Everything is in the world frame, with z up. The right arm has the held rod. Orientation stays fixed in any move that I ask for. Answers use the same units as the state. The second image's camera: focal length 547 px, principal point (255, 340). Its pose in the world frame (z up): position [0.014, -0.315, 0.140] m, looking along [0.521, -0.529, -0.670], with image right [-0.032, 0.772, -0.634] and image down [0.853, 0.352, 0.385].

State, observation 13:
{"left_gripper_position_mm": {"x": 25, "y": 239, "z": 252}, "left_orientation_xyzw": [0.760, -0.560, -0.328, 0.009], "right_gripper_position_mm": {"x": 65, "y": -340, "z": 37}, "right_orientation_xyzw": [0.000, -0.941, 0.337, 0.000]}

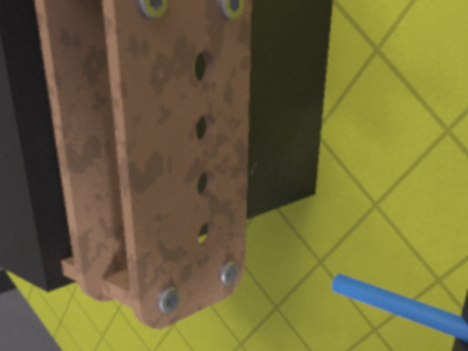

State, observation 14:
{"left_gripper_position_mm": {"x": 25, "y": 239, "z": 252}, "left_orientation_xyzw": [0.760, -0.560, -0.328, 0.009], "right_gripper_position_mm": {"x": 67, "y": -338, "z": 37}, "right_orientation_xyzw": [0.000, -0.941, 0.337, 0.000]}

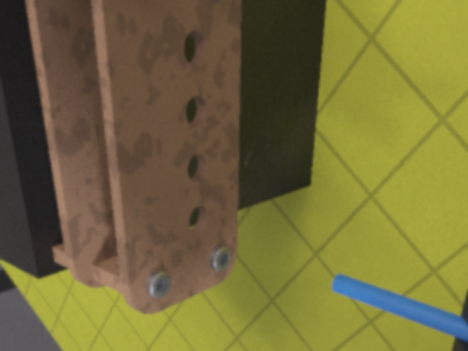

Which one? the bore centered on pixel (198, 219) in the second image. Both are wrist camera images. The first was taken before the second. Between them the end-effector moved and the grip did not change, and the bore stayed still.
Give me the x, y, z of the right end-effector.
{"x": 67, "y": -338, "z": 37}

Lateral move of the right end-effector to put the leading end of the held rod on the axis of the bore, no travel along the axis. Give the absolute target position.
{"x": 46, "y": -338, "z": 72}
